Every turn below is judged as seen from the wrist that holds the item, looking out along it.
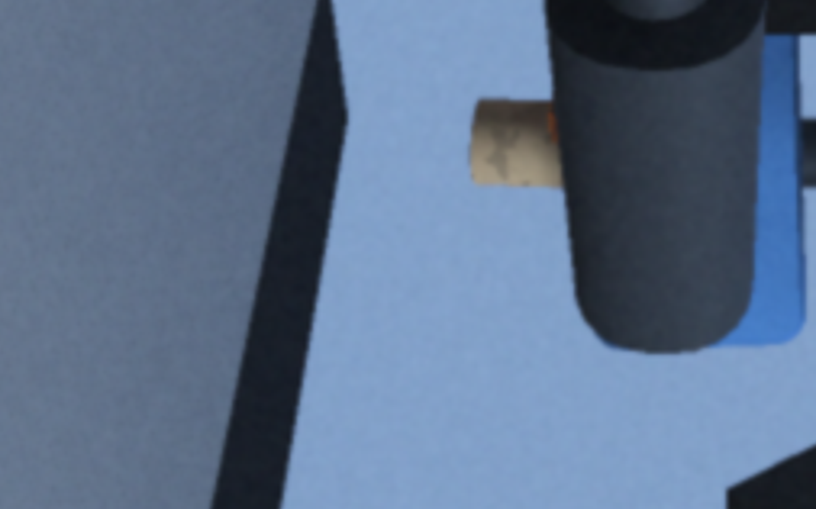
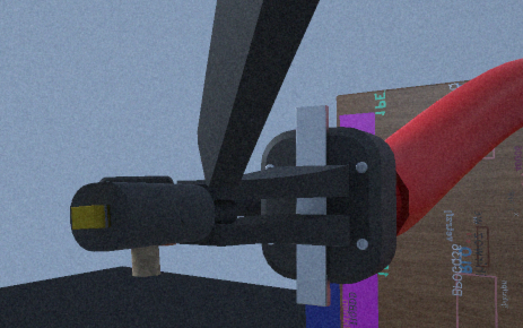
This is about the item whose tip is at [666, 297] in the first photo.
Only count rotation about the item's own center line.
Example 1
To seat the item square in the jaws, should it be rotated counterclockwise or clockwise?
counterclockwise
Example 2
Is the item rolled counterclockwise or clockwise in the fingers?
clockwise
